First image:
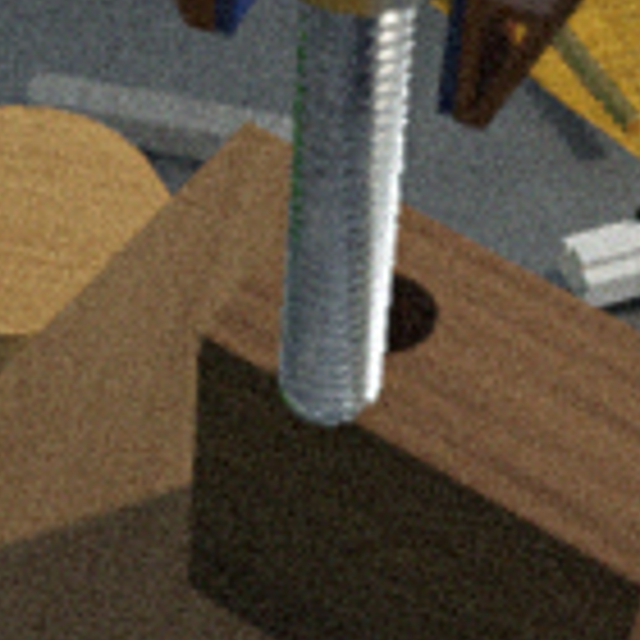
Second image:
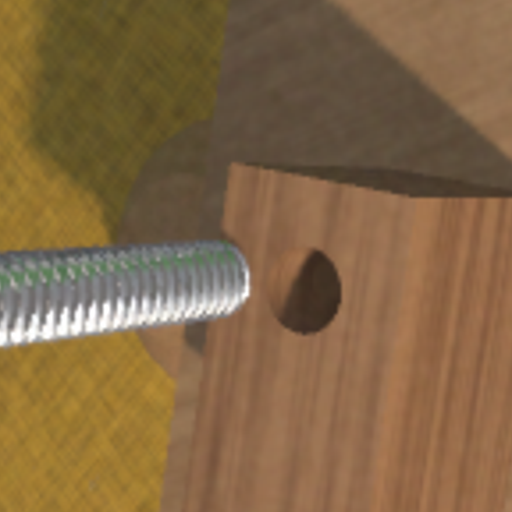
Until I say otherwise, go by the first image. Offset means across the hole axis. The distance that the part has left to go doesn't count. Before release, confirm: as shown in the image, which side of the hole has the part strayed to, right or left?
Left
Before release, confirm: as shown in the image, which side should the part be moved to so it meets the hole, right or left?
Right
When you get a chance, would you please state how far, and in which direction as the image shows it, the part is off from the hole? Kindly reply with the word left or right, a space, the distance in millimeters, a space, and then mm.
left 4.9 mm
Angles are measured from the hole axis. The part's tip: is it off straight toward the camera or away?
Away, by 3°.
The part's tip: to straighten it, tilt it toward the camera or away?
Toward, by 3°.
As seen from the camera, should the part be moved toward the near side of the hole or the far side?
far
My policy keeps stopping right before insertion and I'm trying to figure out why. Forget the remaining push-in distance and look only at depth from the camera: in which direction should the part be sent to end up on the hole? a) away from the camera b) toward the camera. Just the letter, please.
a
